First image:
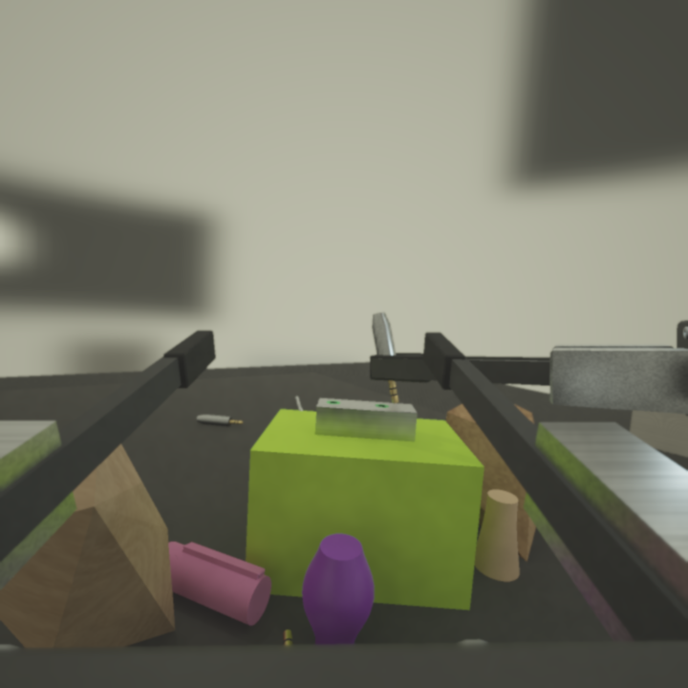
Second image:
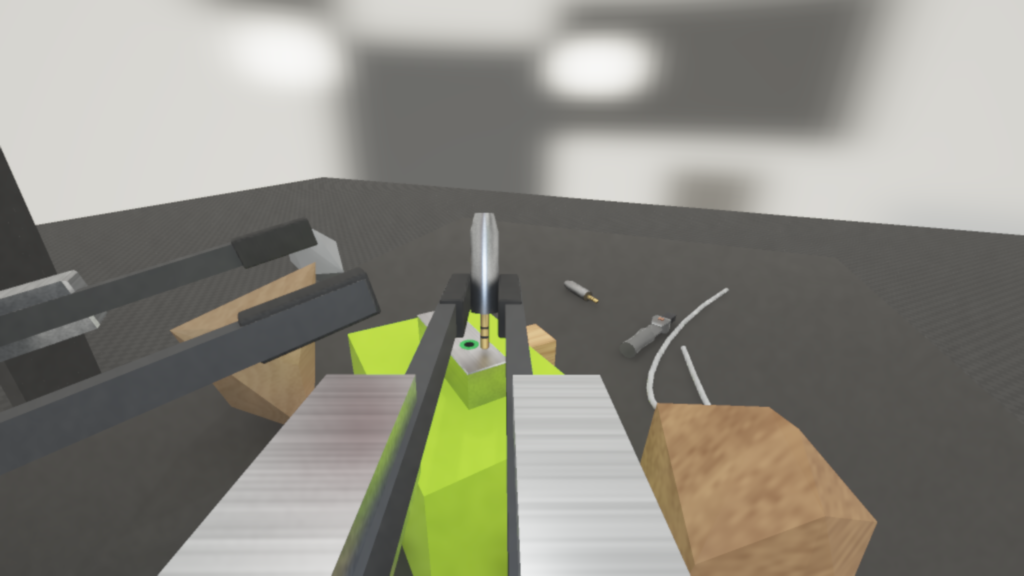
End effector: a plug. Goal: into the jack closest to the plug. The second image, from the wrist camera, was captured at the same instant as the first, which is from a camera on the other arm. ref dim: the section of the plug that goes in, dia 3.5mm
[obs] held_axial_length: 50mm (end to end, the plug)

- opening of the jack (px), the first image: [382, 405]
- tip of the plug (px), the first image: [395, 403]
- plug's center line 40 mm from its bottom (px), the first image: [382, 330]
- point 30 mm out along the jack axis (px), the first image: [386, 350]
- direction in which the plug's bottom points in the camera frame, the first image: [0.18, 0.98, -0.05]
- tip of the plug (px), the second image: [484, 348]
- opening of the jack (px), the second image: [469, 344]
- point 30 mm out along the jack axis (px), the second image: [467, 271]
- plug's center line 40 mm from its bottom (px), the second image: [484, 240]
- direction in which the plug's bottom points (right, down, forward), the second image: [0.00, 0.99, 0.12]
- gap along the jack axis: 1.2 mm
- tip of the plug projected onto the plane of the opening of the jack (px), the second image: [484, 351]
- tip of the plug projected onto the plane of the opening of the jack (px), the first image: [395, 405]
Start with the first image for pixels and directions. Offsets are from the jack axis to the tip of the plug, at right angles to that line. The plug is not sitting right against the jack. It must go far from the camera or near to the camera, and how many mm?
Near to the camera, by 3.7 mm.
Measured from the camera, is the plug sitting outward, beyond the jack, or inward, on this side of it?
Outward
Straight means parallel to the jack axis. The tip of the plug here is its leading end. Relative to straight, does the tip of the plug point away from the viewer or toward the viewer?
toward
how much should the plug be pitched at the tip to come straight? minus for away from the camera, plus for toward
-6°
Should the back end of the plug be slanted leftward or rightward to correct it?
It should be slanted rightward.
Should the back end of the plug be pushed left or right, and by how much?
Right, 15°
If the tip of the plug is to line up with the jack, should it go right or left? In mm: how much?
left, 7.1 mm
